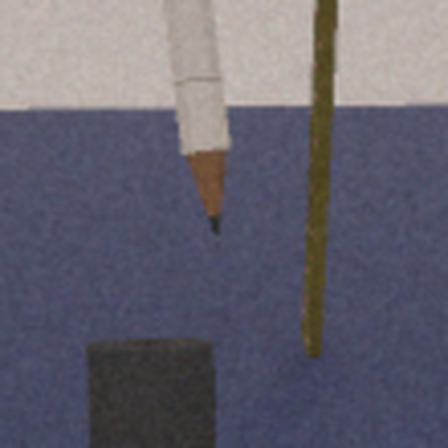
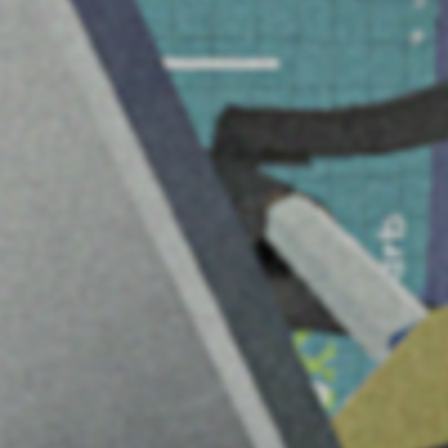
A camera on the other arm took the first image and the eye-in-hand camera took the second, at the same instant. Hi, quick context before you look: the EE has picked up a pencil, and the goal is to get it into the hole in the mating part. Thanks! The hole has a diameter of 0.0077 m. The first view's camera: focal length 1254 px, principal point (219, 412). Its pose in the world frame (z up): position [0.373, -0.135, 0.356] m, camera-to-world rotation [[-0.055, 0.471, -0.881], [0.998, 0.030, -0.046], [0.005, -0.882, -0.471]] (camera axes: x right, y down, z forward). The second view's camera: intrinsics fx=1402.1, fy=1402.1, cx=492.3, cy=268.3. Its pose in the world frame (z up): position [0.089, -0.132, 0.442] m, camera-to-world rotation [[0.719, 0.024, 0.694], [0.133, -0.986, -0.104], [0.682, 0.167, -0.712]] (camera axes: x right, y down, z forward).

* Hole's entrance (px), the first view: (150, 342)
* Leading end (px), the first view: (217, 236)
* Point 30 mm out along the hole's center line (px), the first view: (144, 134)
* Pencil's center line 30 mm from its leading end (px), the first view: (191, 31)
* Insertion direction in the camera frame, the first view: [0.02, 0.99, 0.14]
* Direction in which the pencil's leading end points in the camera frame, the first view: [0.13, 0.98, 0.14]
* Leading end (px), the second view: (269, 197)
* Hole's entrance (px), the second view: (280, 253)
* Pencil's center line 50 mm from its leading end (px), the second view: (389, 323)
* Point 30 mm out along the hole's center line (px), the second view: (341, 297)
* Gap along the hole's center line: 15.3 mm
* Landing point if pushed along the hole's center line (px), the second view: (242, 181)
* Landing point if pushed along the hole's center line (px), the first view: (218, 338)

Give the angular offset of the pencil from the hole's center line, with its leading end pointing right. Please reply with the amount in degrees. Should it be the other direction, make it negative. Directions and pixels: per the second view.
0

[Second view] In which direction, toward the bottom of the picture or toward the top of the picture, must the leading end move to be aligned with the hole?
Down

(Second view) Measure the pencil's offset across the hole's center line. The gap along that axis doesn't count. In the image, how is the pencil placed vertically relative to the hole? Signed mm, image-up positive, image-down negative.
+10.7 mm

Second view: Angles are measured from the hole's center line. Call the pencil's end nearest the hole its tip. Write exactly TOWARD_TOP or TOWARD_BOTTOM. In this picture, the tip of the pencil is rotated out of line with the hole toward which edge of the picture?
TOWARD_TOP
